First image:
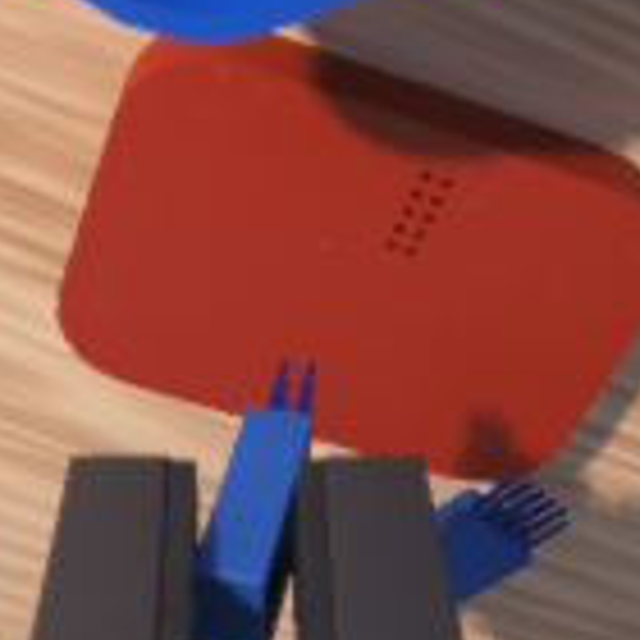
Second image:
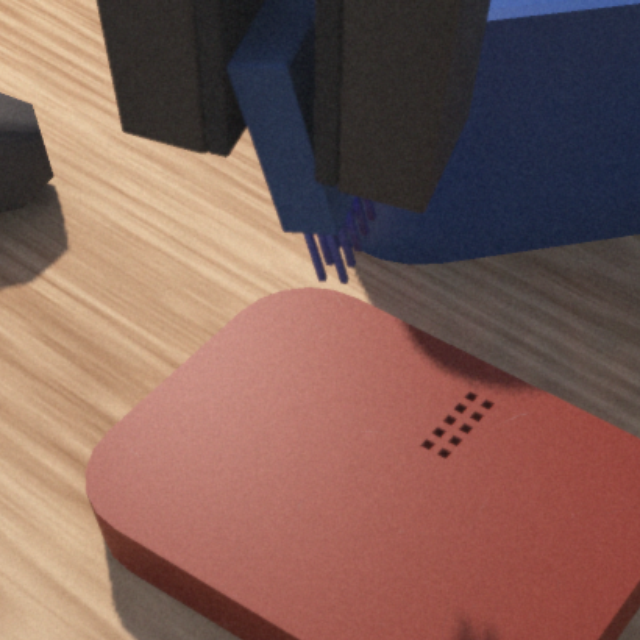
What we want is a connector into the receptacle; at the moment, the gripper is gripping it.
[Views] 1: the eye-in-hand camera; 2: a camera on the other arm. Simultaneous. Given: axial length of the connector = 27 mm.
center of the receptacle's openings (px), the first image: [419, 216]
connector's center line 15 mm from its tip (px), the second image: [314, 133]
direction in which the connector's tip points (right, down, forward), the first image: [0.24, -0.61, 0.76]
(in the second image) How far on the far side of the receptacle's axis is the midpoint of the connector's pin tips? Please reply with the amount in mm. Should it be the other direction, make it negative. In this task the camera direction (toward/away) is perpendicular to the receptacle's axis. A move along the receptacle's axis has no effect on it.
1
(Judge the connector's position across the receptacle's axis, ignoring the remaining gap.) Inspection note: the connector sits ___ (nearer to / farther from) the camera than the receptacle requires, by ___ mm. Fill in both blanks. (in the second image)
Farther from, 1 mm
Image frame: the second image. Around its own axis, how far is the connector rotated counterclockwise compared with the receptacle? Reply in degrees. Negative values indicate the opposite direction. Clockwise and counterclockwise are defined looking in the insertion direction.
18
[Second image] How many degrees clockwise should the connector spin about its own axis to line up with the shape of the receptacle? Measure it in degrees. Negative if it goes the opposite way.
18
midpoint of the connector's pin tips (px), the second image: [348, 248]
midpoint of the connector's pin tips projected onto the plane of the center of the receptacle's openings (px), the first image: [311, 232]
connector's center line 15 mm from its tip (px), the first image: [262, 515]
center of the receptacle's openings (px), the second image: [458, 424]
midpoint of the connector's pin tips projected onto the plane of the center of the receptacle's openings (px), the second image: [361, 421]
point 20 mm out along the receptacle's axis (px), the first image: [423, 328]
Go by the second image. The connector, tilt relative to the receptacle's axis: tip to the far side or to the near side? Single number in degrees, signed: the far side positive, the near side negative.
0
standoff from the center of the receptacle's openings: 29 mm
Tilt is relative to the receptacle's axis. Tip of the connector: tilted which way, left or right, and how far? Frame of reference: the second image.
10° to the right
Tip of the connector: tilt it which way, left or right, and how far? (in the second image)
10° to the left
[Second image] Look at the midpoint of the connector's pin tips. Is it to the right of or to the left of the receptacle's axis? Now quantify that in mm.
13 mm left
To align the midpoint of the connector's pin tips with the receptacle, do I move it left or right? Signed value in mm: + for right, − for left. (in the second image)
13
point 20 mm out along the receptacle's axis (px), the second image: [460, 309]
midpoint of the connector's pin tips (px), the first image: [297, 401]
